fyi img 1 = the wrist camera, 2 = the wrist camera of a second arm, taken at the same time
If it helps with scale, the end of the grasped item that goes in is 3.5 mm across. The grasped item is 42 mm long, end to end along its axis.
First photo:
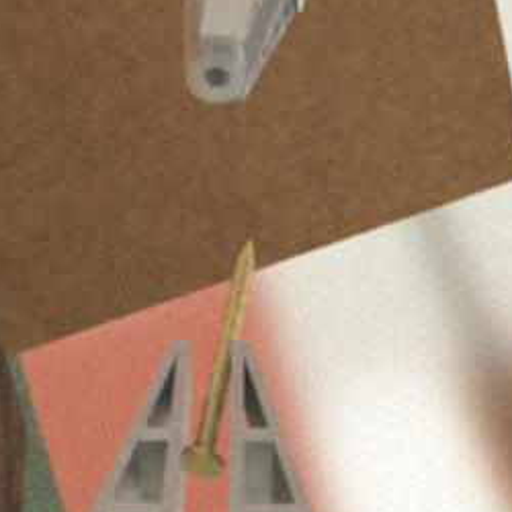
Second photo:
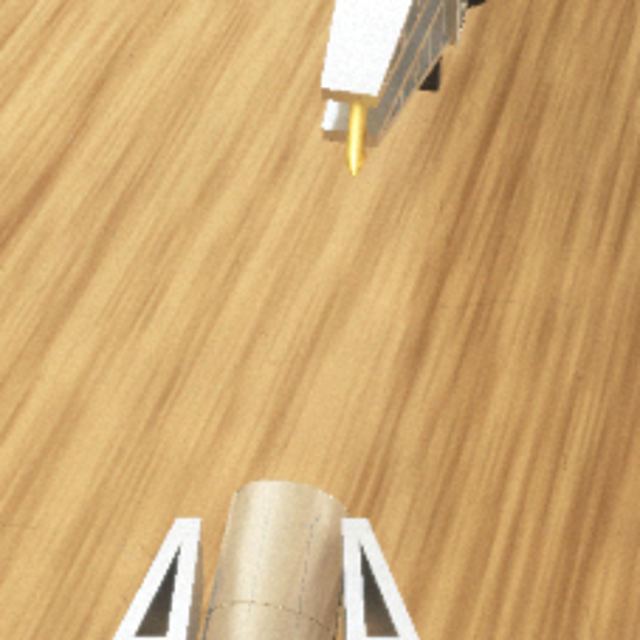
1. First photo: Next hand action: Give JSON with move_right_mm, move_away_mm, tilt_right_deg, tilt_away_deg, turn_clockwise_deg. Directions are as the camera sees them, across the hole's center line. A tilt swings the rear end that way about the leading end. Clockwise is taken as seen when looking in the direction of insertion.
{"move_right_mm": -4.6, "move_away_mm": 1.2, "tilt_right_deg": 16, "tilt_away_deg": -4, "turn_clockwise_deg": 0}

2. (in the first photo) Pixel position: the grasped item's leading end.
(250, 240)

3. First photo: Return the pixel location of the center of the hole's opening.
(216, 78)

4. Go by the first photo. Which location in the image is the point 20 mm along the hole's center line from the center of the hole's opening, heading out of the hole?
(219, 127)

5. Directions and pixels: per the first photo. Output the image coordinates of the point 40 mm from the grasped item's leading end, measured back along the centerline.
(203, 450)

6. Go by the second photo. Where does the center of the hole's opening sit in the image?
(291, 509)

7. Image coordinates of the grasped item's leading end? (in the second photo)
(353, 176)

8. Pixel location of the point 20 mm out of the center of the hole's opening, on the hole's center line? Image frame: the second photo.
(314, 378)

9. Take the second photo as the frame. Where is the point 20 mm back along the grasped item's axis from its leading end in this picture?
(357, 120)

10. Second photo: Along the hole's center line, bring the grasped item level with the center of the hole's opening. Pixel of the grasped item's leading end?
(300, 494)

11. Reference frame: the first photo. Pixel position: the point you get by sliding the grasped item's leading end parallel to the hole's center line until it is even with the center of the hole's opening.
(232, 73)

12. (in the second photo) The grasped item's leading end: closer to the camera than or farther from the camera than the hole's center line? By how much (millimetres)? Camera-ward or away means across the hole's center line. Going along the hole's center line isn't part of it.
Closer, 5 mm
